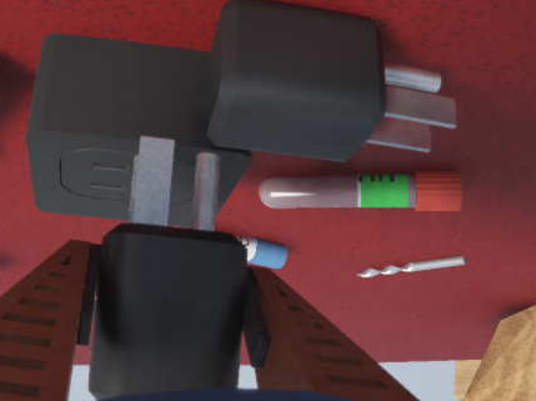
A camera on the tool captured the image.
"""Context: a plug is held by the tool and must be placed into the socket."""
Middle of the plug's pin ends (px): [179, 150]
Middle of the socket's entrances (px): [130, 179]
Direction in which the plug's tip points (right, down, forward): [0.08, -0.99, 0.10]
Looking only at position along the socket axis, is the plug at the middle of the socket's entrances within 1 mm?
No
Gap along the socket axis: 6 mm
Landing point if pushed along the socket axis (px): [181, 125]
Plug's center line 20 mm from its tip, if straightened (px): [172, 247]
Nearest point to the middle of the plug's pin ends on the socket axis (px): [127, 201]
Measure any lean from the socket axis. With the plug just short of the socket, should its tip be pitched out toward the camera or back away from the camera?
Back away from the camera
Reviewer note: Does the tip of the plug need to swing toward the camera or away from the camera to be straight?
The tip needs to swing 7° away from the camera.
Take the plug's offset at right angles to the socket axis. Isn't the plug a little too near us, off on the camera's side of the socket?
Yes
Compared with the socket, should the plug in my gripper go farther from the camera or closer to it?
It should go farther from the camera.
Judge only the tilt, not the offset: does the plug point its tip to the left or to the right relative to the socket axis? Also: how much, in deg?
0 degrees
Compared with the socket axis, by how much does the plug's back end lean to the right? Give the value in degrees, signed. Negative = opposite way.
0
